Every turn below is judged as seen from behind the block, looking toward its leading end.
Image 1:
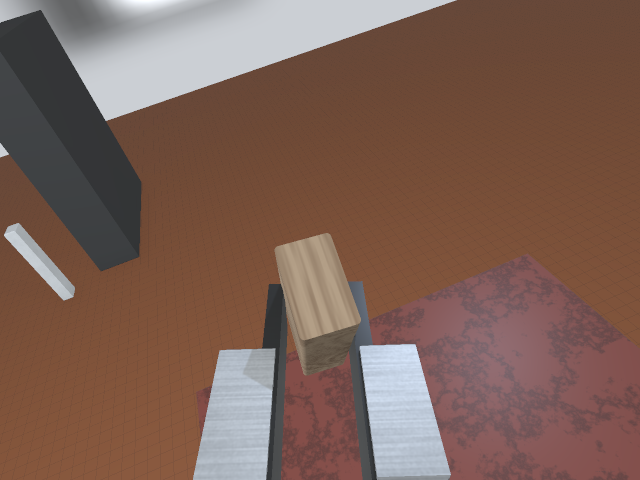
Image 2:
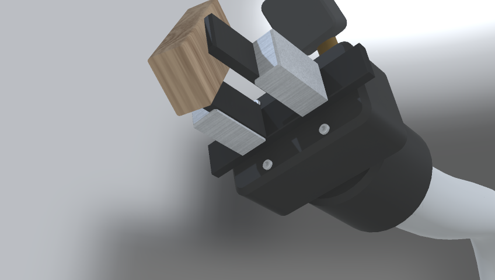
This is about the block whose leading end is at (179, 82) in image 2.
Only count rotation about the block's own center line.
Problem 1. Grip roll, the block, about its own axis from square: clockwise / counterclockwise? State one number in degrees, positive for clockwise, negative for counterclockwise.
-15

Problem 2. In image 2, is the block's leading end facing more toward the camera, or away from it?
toward
